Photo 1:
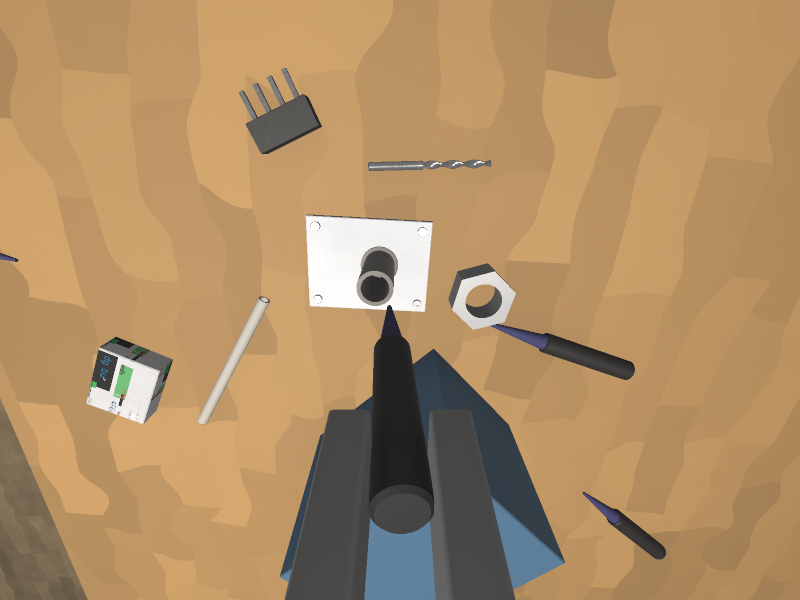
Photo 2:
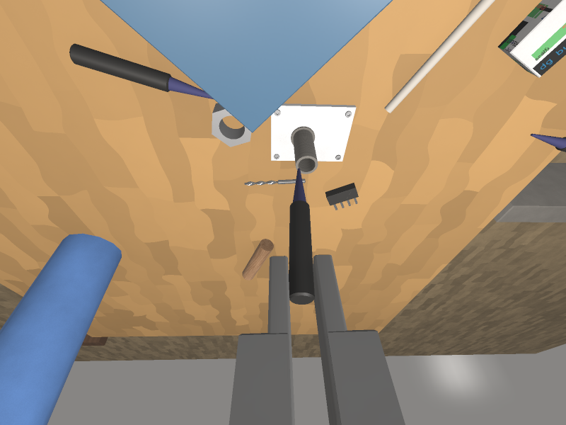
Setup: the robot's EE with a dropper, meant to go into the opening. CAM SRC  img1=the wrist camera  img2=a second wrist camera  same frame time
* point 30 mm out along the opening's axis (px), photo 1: (370, 314)
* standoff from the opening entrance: 11 mm
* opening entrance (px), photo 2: (306, 165)
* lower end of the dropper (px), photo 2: (298, 169)
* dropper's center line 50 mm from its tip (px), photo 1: (393, 367)
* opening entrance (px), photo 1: (374, 288)
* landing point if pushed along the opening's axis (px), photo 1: (390, 298)

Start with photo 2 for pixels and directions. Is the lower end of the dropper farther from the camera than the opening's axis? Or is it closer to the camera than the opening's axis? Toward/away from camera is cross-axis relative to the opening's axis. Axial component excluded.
closer

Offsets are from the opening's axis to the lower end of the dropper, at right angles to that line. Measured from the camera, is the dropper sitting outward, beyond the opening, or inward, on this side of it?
Inward
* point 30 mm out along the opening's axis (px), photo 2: (310, 191)
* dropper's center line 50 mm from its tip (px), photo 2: (299, 219)
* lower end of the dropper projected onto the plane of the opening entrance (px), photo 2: (297, 160)
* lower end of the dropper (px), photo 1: (389, 306)

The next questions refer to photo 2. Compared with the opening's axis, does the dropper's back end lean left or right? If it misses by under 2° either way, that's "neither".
left

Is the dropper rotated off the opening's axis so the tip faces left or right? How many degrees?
right, 3°

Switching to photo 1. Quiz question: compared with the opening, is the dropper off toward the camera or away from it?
Away from it
